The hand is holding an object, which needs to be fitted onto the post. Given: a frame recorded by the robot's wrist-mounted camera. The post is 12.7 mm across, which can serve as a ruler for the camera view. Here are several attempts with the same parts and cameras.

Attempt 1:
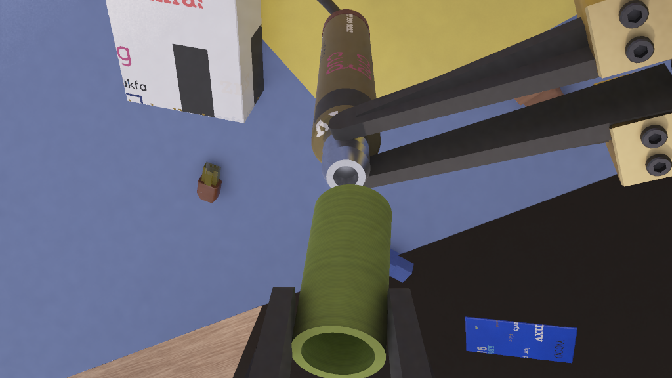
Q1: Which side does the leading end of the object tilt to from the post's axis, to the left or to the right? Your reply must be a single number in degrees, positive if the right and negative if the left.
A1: 5
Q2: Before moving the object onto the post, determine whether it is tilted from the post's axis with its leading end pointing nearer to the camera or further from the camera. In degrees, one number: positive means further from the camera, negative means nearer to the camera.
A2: -12
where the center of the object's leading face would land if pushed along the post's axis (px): (352, 163)

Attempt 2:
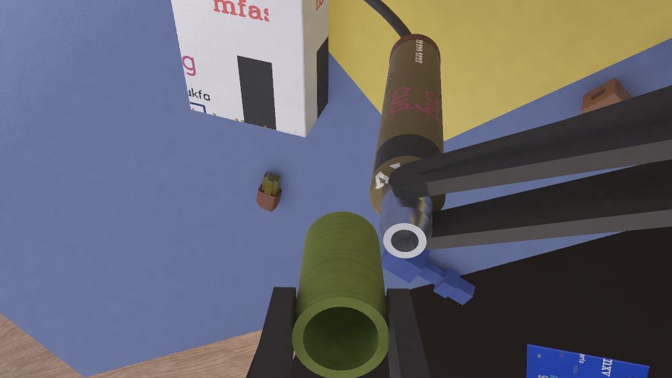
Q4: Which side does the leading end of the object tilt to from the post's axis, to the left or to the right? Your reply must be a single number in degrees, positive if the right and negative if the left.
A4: -6
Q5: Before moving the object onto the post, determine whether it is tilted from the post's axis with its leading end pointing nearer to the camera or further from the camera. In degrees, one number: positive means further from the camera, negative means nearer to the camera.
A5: 10
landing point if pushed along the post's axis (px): (344, 233)

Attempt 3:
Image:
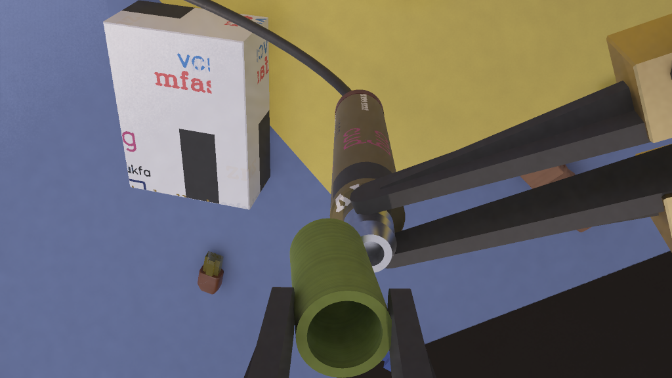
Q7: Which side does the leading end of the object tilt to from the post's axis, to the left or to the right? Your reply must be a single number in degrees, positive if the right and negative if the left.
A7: -7
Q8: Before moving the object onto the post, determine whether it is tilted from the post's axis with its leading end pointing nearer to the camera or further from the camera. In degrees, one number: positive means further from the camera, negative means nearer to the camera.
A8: 4
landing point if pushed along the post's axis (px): (327, 249)

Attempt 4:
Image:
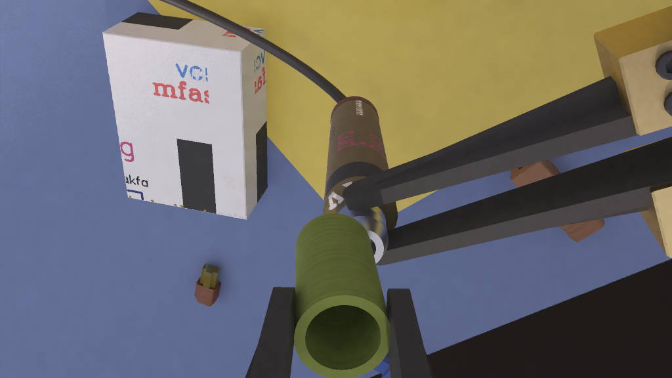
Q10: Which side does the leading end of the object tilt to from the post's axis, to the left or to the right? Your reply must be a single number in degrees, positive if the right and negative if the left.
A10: -4
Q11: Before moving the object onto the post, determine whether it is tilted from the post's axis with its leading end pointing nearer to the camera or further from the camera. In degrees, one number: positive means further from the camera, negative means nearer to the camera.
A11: 0
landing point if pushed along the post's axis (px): (333, 242)

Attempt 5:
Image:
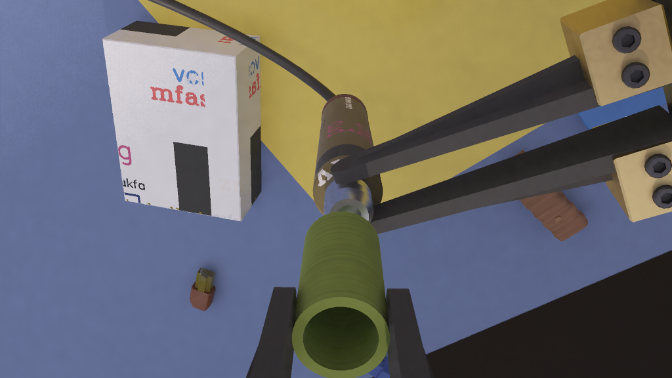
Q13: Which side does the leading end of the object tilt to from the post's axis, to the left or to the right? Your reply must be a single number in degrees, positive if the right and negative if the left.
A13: 1
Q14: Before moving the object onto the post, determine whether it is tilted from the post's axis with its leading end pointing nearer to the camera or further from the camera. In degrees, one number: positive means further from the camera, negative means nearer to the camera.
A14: -4
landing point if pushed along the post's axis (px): (341, 221)

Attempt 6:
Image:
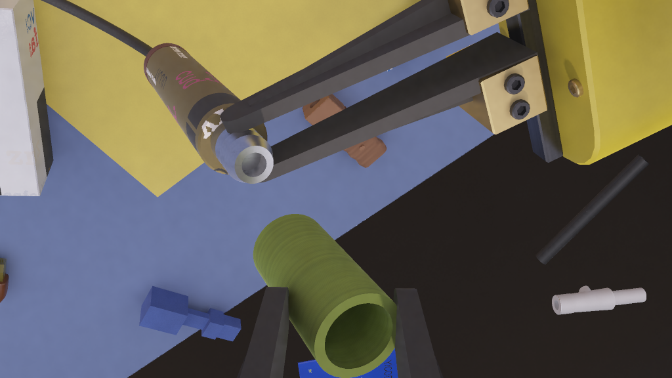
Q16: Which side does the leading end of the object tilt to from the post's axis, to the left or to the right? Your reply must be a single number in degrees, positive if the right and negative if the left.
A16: 0
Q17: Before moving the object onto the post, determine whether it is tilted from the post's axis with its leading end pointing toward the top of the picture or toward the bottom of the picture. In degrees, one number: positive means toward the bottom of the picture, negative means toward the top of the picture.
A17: 1
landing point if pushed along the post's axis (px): (258, 207)

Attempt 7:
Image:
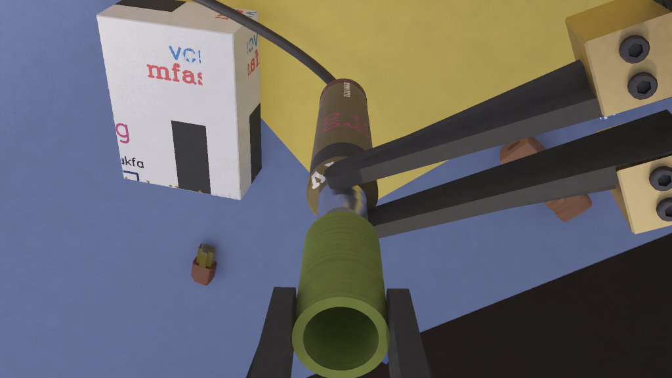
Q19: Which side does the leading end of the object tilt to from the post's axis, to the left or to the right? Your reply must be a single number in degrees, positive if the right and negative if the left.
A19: 0
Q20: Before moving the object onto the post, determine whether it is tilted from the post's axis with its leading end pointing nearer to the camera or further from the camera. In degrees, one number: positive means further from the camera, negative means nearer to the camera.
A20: 0
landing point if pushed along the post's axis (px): (342, 226)

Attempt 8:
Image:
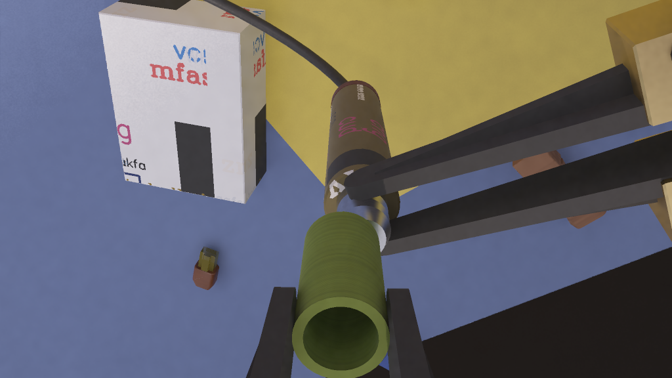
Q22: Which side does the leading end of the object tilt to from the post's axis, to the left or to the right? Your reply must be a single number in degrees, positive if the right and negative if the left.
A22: 0
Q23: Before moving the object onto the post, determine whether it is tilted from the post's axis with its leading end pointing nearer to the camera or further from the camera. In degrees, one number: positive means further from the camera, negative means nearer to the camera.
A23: 0
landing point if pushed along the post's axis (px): (341, 244)
